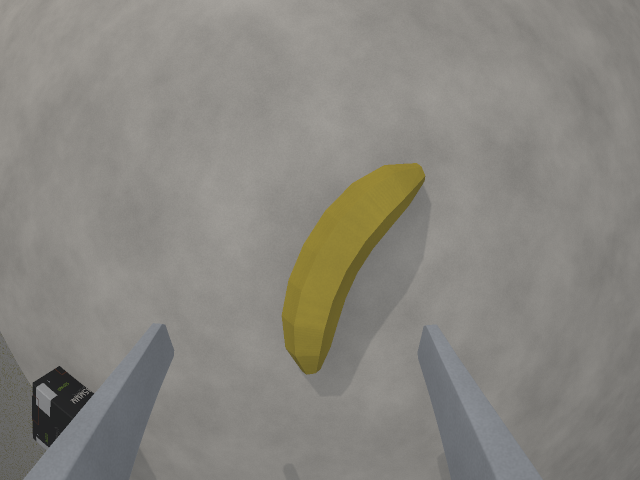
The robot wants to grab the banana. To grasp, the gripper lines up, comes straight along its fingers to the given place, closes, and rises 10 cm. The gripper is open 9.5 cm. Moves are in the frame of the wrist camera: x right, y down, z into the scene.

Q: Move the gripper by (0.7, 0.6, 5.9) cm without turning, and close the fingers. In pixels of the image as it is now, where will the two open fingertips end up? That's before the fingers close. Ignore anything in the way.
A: (229, 318) and (400, 317)

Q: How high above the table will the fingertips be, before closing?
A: 0.7 cm

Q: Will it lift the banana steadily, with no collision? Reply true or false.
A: true
